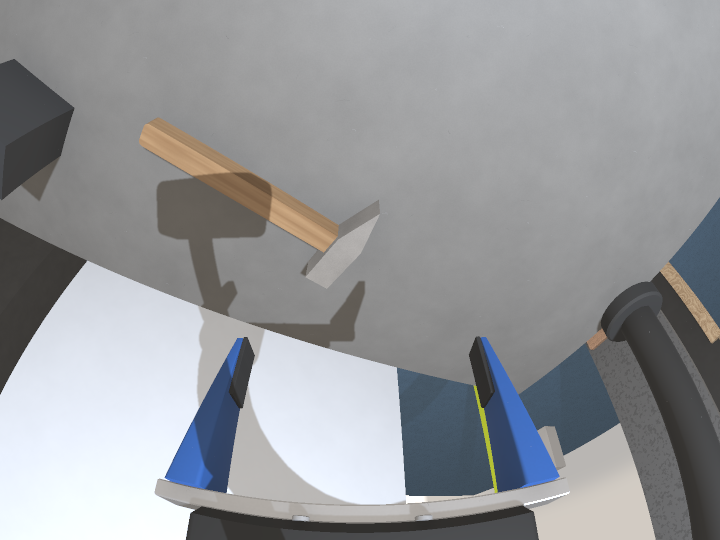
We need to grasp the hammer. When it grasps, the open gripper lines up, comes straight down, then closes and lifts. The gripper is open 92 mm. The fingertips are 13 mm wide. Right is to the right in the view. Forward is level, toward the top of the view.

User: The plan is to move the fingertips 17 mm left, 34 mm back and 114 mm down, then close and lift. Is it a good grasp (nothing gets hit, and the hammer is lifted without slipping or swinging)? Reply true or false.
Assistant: false

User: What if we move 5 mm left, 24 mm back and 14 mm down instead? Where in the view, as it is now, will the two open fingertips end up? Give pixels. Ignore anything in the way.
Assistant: (260, 352) and (444, 352)

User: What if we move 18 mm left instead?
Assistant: (213, 343) and (430, 347)
